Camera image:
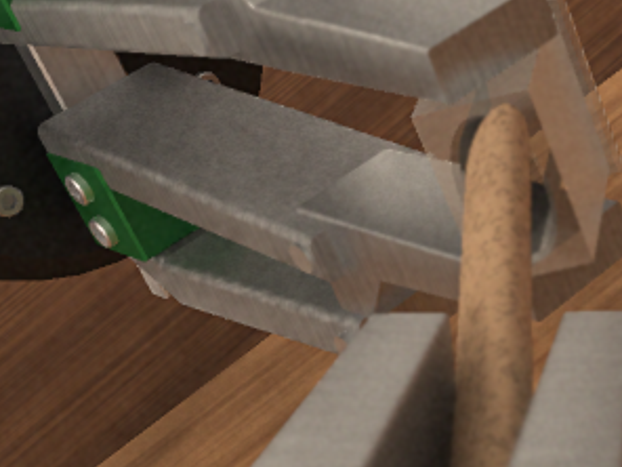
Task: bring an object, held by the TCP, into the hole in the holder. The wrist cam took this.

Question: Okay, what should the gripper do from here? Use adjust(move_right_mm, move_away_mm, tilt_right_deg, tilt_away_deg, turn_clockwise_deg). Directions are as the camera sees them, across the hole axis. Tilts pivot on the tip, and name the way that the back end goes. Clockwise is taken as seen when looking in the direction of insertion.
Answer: adjust(1.5, 4.3, -8, 0, -29)
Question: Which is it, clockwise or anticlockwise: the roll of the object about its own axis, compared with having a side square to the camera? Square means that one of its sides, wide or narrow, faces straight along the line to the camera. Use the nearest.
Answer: Clockwise
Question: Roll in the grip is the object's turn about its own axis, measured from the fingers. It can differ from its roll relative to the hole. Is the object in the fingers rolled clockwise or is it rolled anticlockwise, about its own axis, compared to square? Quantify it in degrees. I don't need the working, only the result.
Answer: Clockwise, 15°
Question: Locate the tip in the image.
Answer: (497, 165)
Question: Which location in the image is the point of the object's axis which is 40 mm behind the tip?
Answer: (492, 403)
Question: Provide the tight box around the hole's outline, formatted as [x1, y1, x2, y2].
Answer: [457, 121, 550, 258]
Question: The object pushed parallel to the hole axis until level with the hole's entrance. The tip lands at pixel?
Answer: (500, 154)
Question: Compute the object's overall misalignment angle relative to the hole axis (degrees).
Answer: 8°
